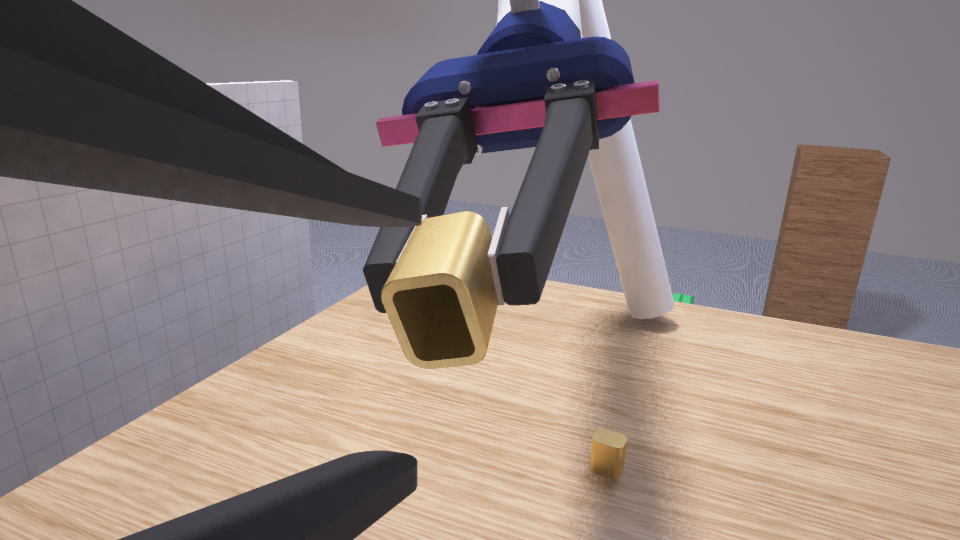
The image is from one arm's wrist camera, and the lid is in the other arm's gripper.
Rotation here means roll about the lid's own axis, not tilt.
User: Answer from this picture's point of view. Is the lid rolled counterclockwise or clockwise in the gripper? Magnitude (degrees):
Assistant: Counterclockwise, 5 degrees
